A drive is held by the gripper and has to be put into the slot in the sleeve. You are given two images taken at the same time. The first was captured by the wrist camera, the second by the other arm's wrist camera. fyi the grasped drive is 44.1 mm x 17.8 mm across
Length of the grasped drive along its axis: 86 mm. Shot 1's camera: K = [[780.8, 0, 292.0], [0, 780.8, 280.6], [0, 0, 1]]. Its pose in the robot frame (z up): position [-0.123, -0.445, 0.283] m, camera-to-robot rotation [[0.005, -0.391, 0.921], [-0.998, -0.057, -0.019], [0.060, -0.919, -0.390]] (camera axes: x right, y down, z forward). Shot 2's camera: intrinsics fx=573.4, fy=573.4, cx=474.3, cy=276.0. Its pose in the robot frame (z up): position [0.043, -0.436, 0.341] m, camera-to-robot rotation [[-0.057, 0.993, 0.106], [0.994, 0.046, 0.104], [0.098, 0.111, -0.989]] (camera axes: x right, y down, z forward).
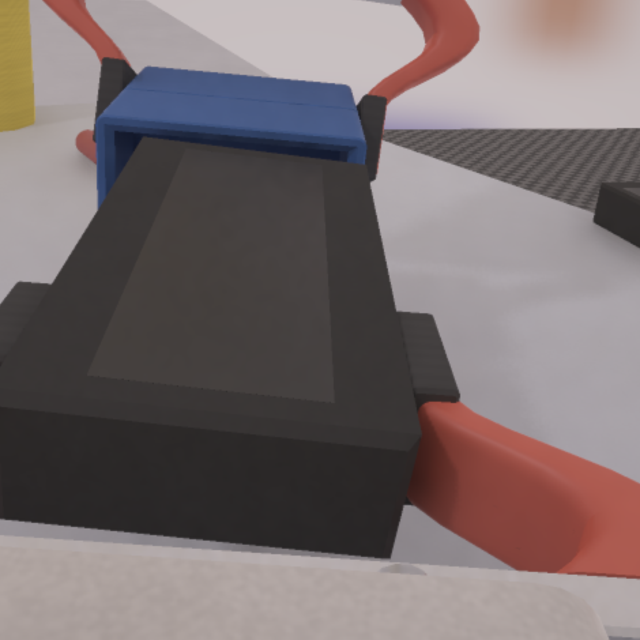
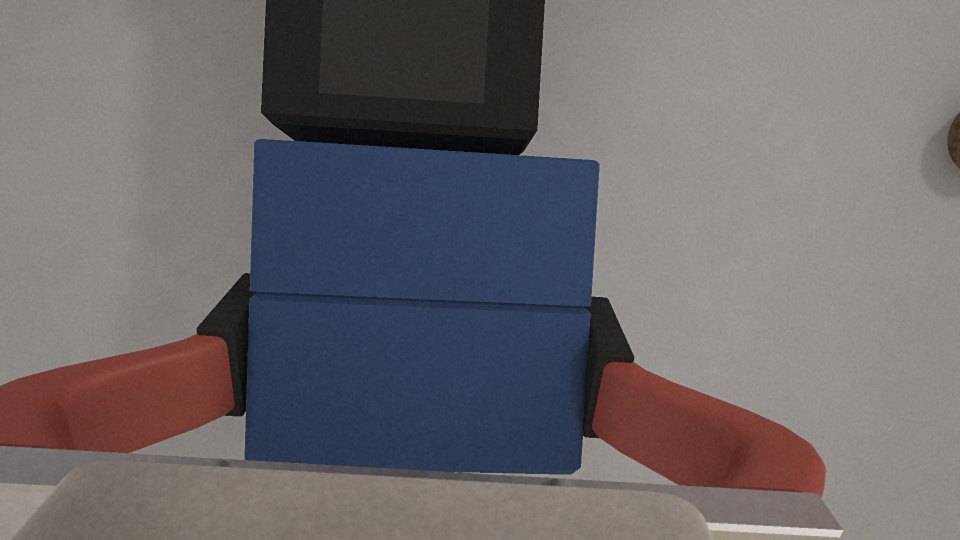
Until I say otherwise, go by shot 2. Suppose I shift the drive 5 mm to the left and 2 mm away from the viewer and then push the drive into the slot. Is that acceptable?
No. That move goes the wrong way. Move the drive 5 mm to the right and 2 mm away from the viewer. Then slide it straight in.

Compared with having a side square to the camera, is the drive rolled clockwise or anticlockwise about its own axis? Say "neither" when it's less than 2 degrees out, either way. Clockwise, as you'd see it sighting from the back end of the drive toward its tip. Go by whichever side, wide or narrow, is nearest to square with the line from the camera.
clockwise

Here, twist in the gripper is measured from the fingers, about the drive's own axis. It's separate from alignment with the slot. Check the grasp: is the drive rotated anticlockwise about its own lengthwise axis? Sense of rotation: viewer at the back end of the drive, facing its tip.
no
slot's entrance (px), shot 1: x=228, y=193
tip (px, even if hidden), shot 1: x=251, y=190
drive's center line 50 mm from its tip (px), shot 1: x=229, y=313
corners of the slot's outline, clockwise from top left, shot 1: x=112, y=132, x=348, y=154, x=336, y=250, x=113, y=231
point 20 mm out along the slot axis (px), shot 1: x=219, y=230
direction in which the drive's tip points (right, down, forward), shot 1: [0.02, -0.46, 0.89]
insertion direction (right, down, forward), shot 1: [0.01, -0.44, 0.90]
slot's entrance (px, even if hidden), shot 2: x=431, y=162
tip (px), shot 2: x=404, y=141
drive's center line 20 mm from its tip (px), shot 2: x=410, y=26
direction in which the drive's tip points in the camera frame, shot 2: [-0.06, 1.00, 0.03]
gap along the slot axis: 3 mm
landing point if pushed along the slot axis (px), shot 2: x=403, y=158
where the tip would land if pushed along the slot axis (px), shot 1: x=252, y=185

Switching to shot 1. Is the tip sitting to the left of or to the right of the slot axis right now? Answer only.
right
